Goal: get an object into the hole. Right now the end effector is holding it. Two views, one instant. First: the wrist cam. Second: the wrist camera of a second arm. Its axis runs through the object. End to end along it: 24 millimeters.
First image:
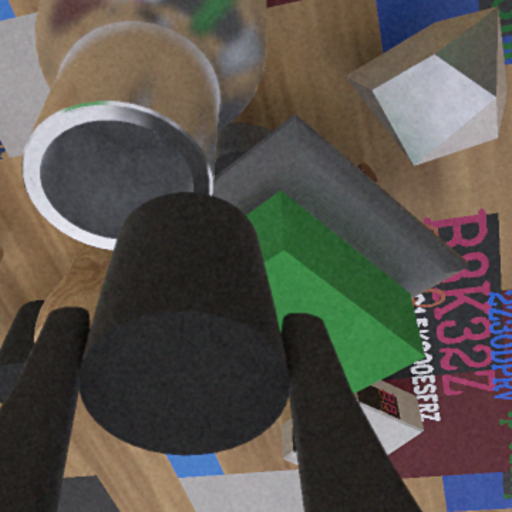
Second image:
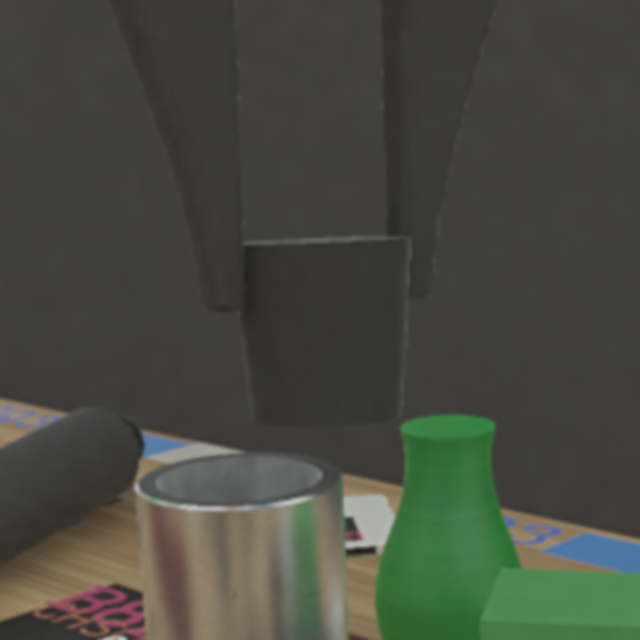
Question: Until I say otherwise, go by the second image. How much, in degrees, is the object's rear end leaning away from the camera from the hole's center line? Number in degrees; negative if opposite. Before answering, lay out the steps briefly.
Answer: If it were straight, the object would be seen about 77° from end-on
It's seen about 83° from end-on
Its rear end leans 83 - 77 = 6° further from the camera, so its leading end points nearer to the camera
Answer: 6
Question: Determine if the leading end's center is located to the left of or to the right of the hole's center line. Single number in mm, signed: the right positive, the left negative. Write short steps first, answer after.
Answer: Leading end at (326, 416), hole at (238, 478)
Gap along the axis ≈ 8.1 mm
Pushed straight in, it lands at (328, 472)
Its miss has a component of 89.5 px to the right
Scale that way ≈ 7.07 px/mm
Offset = 89.5 / 7.07 = 12.7 mm
Answer: 12.7
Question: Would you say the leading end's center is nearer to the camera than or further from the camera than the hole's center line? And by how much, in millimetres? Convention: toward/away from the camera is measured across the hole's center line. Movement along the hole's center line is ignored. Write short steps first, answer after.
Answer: The second image: leading end at (326, 416), hole at (238, 478)
The first image: leading end at (187, 250), hole at (116, 183)
Let g be the gap along the axis, d the offset away from the second image's camera, and s the offset to the right in the second image
s ≈ 12.7 mm
In the second image it looks 7.9 mm out along the axis: 0.96 g + 0.26 d - 0.01 s = 7.9
In the first image it looks 7.0 mm out along the axis: 0.66 g - 0.73 d + 0.17 s = 7.0
Solving: g = 8.2 mm, d = 0.7 mm
Answer: 0.7 mm further
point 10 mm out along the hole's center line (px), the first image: (104, 229)
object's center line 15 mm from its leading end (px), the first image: (185, 327)
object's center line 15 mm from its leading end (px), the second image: (323, 308)
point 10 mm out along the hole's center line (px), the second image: (235, 409)
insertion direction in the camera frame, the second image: [0.06, 0.95, 0.31]
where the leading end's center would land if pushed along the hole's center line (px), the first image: (191, 213)
